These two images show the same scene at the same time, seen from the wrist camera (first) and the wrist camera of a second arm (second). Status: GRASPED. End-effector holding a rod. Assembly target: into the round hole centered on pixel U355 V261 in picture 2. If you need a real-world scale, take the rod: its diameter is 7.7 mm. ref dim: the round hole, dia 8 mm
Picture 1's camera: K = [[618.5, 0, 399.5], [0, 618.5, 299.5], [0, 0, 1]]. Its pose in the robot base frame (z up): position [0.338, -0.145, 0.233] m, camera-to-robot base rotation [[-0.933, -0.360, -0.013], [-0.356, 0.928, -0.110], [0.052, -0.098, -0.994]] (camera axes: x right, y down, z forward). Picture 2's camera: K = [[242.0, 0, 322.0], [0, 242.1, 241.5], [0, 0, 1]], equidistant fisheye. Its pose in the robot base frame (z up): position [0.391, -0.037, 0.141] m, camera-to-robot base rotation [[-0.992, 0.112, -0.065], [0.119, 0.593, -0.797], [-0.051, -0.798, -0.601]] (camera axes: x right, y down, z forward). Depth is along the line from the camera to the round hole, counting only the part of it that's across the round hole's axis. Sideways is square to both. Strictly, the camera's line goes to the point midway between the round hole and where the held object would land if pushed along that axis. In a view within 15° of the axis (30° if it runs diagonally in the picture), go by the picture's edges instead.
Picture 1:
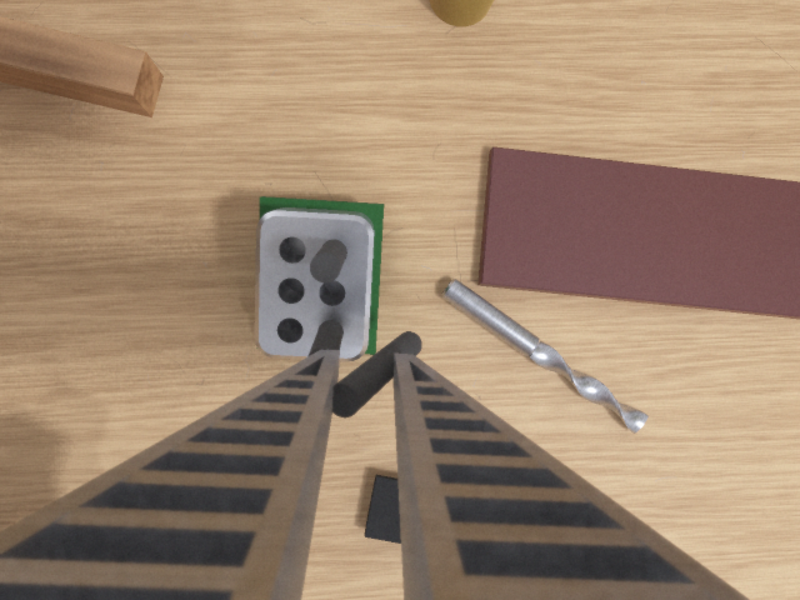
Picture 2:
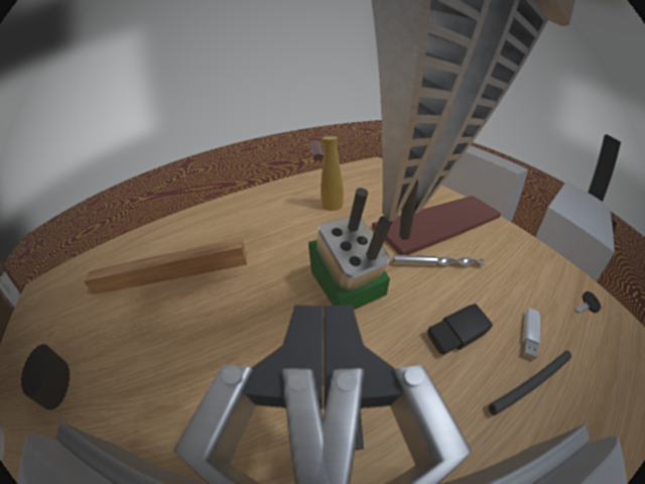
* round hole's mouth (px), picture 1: [290, 330]
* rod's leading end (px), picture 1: [409, 344]
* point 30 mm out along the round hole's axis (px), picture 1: [274, 358]
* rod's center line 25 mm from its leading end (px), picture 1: [382, 367]
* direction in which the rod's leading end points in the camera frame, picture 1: [0.30, -0.17, 0.94]
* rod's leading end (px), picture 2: [404, 234]
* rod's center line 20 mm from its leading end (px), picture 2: [407, 217]
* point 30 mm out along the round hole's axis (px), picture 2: [365, 229]
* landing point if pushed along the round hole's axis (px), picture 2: [400, 243]
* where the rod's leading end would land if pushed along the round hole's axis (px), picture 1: [408, 336]
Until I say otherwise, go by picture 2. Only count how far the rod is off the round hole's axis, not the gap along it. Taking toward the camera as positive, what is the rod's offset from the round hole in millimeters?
-28.8 mm
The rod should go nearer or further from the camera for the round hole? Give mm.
Nearer, 28.8 mm.
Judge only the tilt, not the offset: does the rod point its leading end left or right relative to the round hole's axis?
right
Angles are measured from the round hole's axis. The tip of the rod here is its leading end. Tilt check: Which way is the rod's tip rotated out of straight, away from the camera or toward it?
The tip is rotated 15.8° away from the camera.
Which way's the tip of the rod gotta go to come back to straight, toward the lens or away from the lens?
Toward
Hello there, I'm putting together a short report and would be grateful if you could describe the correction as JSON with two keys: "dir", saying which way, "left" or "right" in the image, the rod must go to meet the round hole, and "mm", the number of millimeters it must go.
{"dir": "left", "mm": 22.2}
